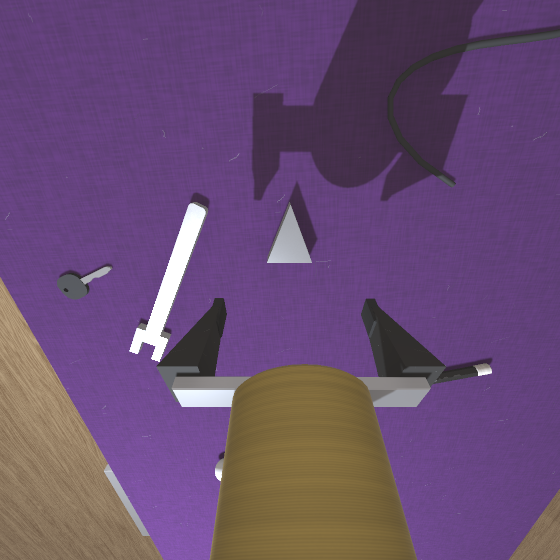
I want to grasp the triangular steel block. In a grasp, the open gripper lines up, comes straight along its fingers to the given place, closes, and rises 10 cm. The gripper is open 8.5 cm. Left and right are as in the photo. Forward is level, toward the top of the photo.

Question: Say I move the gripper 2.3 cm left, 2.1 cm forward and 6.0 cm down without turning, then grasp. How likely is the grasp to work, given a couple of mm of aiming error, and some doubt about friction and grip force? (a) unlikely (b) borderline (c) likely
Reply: c

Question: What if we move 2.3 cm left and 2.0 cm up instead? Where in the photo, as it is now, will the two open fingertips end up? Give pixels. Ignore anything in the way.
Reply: (176, 325) and (332, 325)

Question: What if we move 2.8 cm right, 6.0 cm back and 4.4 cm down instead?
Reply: (273, 339) and (370, 339)

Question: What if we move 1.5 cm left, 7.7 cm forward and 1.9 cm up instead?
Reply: (165, 170) and (367, 171)

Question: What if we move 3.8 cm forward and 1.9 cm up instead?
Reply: (211, 259) and (385, 259)
